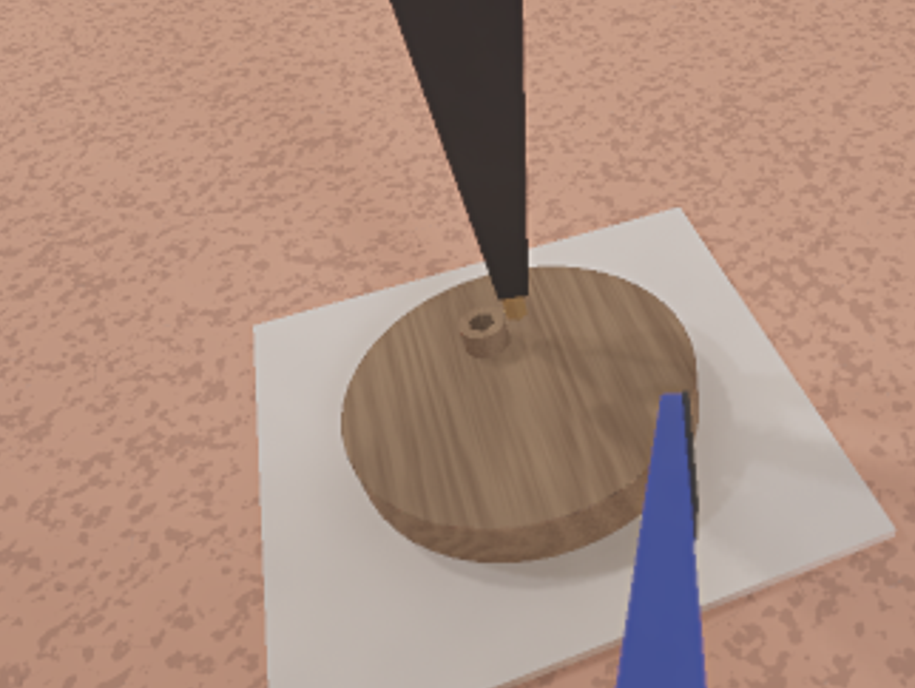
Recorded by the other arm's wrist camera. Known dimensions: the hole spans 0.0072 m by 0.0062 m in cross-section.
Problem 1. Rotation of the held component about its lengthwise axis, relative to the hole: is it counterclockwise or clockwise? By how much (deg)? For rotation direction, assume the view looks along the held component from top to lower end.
Unclear from this view: somewhere between 23 degrees clockwise and 19 degrees counterclockwise. A closer look or another angle would help.
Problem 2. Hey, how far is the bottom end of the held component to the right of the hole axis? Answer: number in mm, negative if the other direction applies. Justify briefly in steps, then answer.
Lower end at x=516, y=314, hole at x=481, y=322
Gap along the axis ≈ 1.0 mm
Pushed straight in, it lands at x=517, y=316
Its miss has a component of 36.0 px right
Scale that way ≈ 3.87 px/mm
Offset = 36.0 / 3.87 = 9.3 mm
So: 9.3
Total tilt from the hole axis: 0 degrees
